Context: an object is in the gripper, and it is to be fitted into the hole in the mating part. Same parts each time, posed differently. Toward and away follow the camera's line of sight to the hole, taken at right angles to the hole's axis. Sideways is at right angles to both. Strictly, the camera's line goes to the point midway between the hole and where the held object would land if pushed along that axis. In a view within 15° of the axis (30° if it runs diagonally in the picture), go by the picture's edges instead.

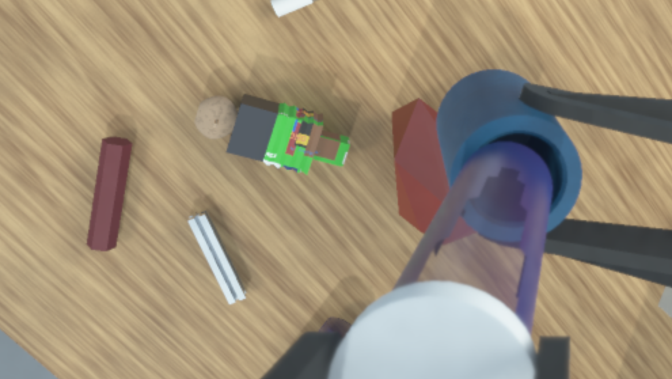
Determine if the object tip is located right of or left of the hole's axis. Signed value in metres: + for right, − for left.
-0.0040
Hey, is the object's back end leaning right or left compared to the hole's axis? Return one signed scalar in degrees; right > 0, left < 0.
-10
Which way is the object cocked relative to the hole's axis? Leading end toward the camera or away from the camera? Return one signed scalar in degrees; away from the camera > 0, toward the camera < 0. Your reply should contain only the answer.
10
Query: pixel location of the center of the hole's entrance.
x=517, y=179

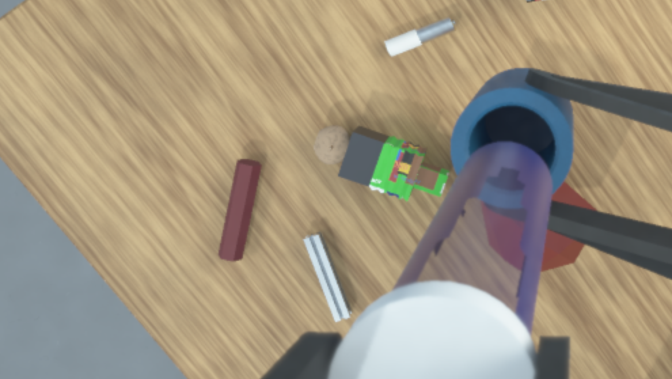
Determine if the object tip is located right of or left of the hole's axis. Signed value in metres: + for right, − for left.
0.0000
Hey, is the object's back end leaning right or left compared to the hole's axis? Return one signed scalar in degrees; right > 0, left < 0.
-1
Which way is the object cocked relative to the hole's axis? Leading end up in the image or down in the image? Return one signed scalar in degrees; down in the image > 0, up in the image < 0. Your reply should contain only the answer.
-1
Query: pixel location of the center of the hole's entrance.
x=511, y=149

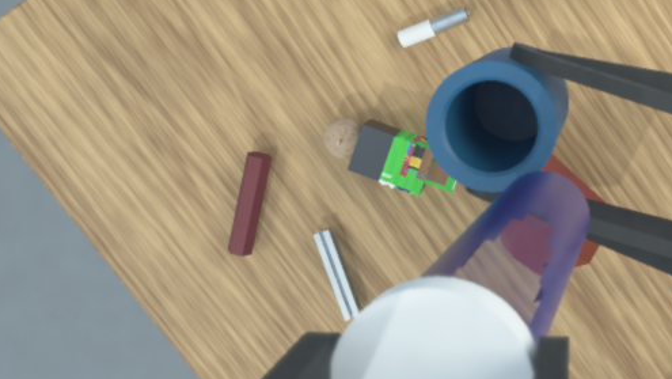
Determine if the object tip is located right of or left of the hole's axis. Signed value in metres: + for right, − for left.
0.0169
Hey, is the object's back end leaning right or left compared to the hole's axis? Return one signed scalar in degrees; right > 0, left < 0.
-3
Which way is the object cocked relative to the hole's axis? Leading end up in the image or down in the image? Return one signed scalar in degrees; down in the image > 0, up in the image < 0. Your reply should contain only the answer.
2
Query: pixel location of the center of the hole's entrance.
x=490, y=127

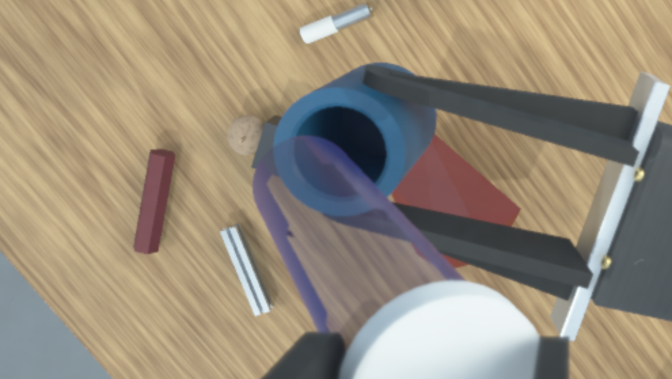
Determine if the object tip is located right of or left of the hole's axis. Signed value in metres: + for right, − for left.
-0.0041
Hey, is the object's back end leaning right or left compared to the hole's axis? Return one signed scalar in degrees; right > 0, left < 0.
27
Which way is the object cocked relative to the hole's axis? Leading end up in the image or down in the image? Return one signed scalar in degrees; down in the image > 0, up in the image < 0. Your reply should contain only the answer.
-2
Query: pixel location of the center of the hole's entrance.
x=339, y=152

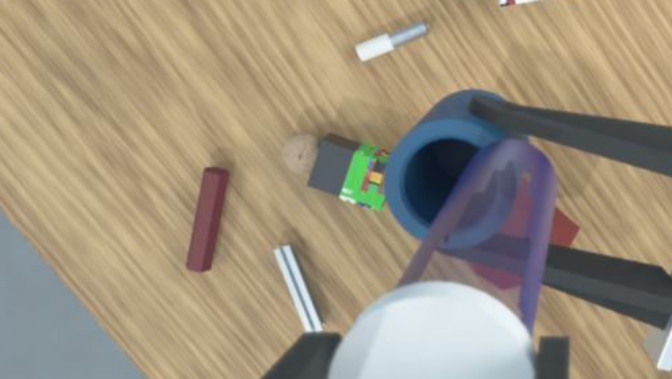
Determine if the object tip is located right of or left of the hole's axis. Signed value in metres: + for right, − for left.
0.0166
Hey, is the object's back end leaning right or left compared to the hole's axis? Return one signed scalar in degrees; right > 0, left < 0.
-1
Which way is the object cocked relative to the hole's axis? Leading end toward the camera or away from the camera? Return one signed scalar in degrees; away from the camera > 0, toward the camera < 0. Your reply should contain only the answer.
-1
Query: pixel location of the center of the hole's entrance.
x=450, y=185

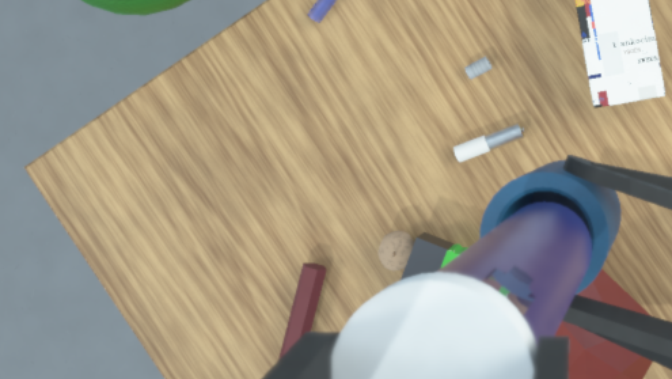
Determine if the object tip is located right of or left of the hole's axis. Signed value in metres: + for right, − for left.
0.0020
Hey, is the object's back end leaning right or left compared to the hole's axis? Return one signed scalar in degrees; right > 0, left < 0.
0
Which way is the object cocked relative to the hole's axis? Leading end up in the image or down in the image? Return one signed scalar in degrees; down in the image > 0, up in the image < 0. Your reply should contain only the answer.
-1
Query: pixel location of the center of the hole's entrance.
x=543, y=237

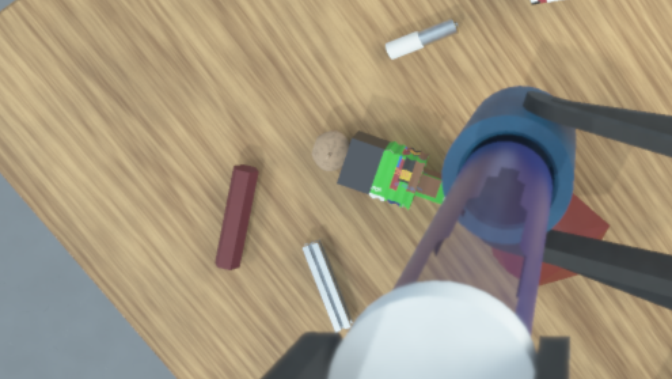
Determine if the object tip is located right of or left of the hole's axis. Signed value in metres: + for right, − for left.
0.0000
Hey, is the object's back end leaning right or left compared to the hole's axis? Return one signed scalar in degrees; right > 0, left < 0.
0
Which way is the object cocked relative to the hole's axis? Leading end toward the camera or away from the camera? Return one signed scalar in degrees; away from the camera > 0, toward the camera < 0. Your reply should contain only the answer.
0
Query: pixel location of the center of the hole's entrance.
x=507, y=180

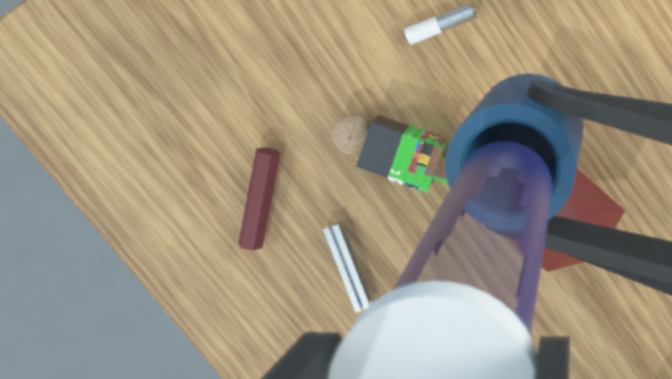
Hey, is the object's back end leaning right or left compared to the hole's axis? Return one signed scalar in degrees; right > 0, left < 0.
1
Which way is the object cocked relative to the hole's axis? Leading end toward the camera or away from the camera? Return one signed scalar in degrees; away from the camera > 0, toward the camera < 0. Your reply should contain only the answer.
2
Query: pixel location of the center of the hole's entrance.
x=510, y=168
